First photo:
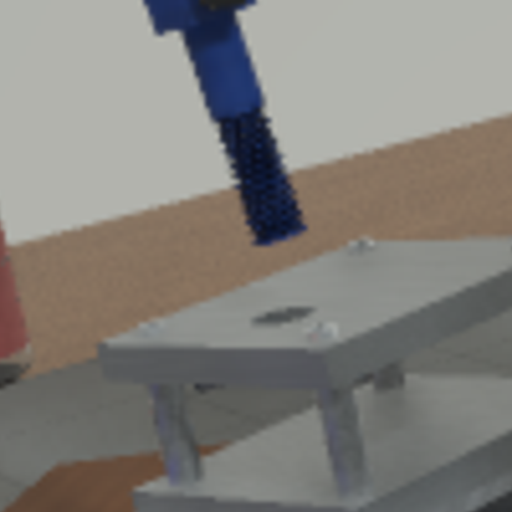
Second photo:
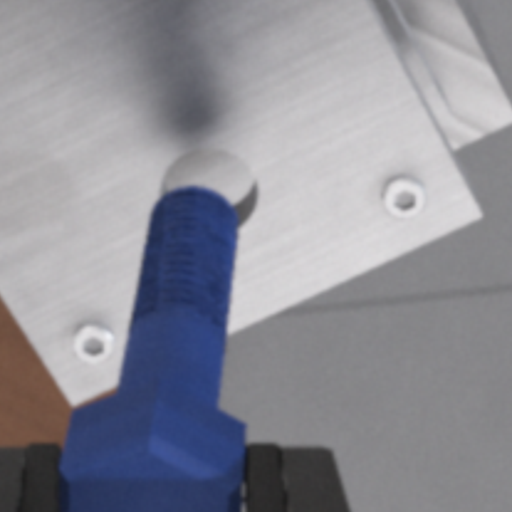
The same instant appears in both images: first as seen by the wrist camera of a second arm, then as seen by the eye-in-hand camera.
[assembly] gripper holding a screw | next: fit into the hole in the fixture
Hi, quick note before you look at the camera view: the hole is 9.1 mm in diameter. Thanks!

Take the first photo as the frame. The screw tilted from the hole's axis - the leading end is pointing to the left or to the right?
right
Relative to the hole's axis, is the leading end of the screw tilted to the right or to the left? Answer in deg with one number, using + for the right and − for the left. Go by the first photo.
6.6
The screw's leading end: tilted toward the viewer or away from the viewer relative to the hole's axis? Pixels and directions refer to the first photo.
toward
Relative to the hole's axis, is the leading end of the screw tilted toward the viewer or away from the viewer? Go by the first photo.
toward
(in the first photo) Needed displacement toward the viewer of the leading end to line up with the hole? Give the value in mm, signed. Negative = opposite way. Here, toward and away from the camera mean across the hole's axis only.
1.8
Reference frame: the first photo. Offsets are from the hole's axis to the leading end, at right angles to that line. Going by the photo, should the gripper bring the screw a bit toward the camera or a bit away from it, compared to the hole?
A bit toward the camera, 1.8 mm.
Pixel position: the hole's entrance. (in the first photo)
(283, 316)
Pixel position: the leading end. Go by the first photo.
(281, 237)
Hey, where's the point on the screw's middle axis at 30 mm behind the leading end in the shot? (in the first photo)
(208, 24)
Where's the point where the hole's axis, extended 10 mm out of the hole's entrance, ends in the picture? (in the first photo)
(267, 245)
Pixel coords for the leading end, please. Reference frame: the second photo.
(194, 222)
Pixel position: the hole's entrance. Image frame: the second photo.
(209, 193)
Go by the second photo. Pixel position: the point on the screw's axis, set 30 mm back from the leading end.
(159, 451)
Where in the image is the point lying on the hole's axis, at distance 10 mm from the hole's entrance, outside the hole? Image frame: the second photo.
(208, 244)
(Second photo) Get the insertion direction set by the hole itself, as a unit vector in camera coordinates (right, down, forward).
[0.03, -0.34, 0.94]
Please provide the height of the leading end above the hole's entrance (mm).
10.3 mm
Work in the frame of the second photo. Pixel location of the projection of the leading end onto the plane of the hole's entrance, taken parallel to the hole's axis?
(195, 170)
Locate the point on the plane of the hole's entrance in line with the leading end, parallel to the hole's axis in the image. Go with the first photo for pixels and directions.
(297, 310)
